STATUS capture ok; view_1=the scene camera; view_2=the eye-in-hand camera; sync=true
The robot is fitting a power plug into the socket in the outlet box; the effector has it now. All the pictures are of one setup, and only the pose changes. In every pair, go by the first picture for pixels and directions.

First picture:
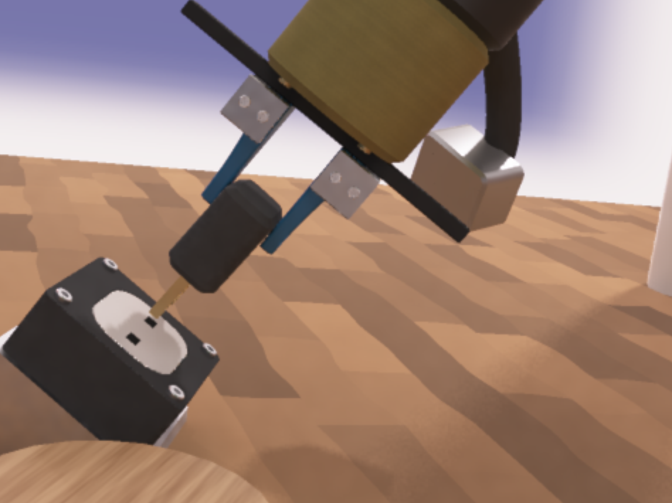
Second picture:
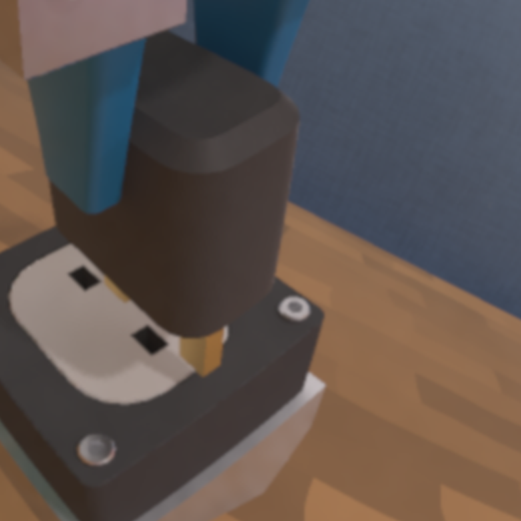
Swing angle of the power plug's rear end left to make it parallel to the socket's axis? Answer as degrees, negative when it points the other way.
2.2
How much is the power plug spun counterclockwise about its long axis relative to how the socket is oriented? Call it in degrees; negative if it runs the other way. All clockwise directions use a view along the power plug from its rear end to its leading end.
0.0
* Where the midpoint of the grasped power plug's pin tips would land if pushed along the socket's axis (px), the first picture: (151, 319)
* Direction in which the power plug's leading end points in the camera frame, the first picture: [-0.65, 0.73, 0.21]

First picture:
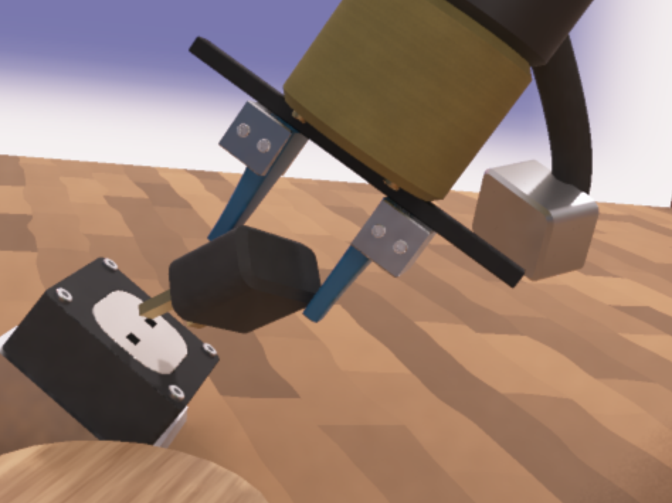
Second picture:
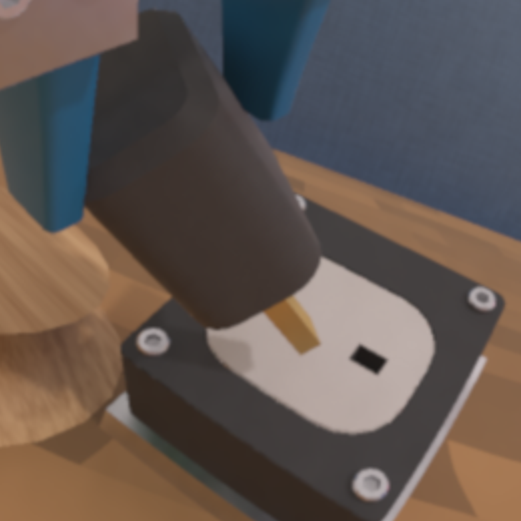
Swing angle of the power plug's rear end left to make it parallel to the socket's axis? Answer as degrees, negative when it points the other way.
17.9
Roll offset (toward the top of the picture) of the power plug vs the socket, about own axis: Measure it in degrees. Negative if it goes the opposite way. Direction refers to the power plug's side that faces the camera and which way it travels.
39.1
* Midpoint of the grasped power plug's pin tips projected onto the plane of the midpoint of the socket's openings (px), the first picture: (146, 343)
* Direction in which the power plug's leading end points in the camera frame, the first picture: [-0.70, 0.39, 0.60]

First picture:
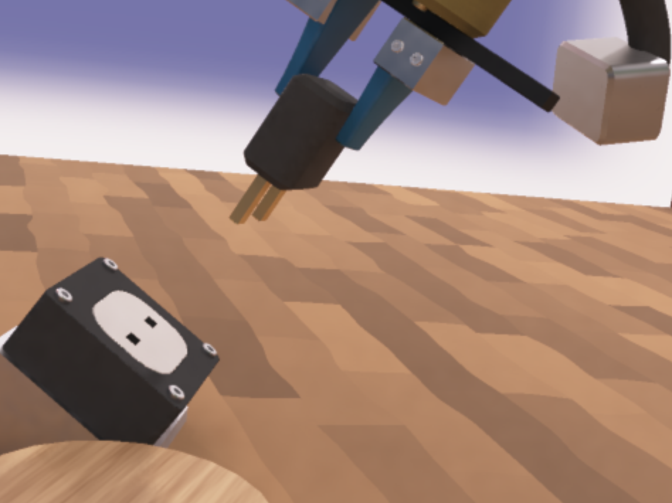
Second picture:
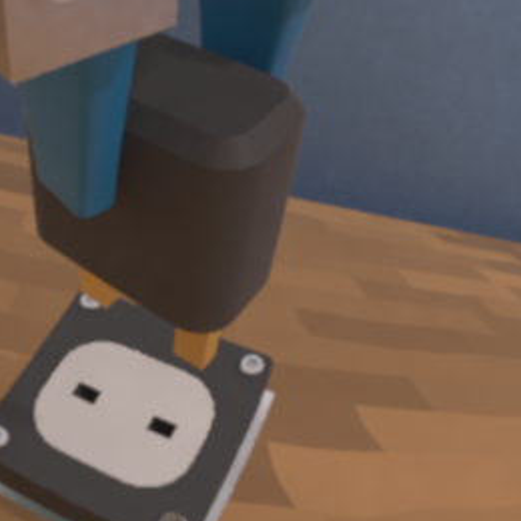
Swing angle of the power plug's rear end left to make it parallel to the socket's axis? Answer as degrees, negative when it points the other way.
-5.5
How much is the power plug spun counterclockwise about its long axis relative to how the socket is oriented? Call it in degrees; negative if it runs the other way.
-12.0
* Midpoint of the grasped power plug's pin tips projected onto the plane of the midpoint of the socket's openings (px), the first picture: (155, 330)
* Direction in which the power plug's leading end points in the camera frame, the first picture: [-0.54, 0.81, 0.24]

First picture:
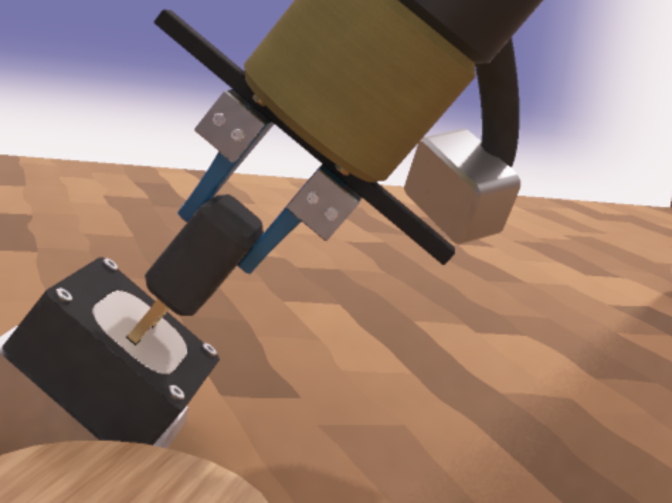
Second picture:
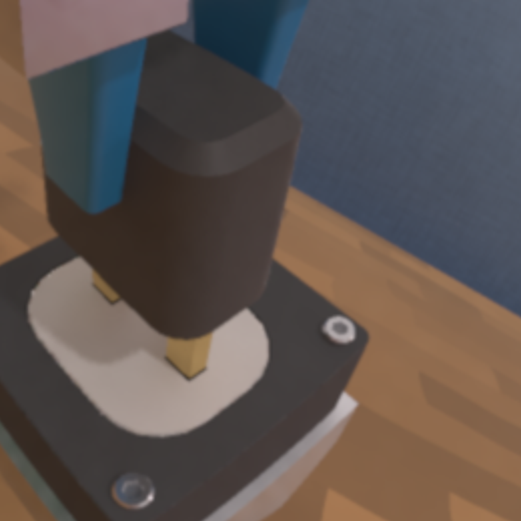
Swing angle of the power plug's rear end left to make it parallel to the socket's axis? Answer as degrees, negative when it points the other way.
0.0
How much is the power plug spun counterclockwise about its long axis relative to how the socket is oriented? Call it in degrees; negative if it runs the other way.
0.0
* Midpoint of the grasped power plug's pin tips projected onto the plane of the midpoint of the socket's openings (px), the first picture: (142, 330)
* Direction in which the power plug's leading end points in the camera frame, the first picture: [-0.62, 0.75, 0.24]

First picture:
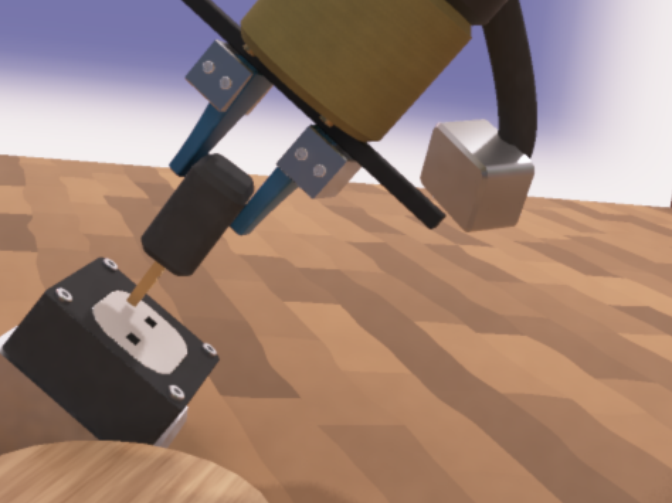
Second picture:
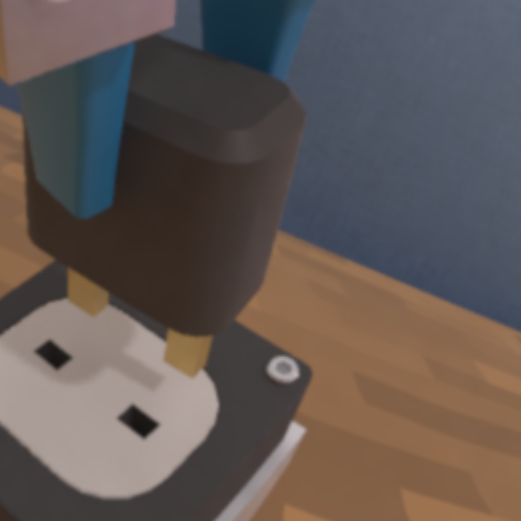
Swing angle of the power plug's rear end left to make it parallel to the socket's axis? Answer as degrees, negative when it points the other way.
-2.4
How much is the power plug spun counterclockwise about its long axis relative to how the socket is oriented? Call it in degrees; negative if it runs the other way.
4.1
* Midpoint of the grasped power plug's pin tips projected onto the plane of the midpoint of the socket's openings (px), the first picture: (123, 312)
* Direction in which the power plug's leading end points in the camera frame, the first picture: [-0.58, 0.78, 0.24]

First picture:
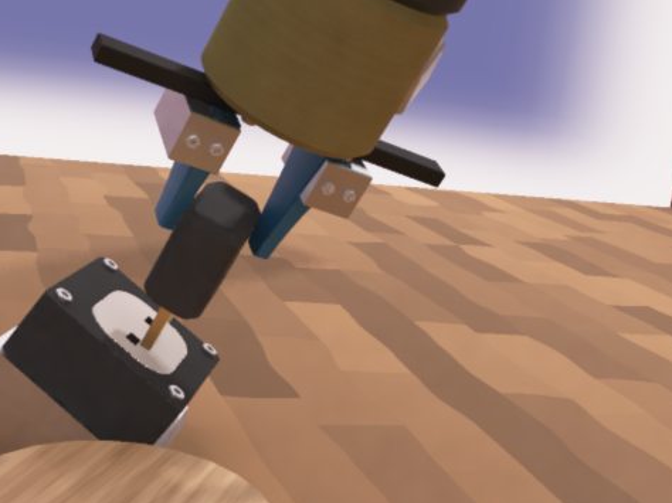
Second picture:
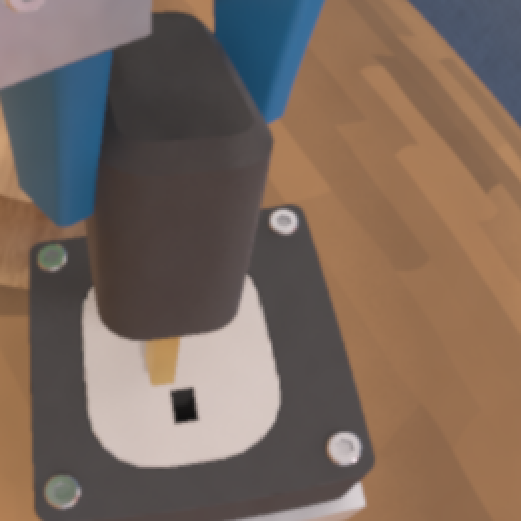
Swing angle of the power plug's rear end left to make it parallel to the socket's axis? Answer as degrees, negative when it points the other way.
-8.8
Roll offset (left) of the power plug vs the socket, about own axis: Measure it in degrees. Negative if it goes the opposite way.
-3.4
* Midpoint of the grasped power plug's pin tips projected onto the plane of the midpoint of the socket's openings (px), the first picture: (148, 341)
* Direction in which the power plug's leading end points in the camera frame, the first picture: [-0.45, 0.80, 0.40]
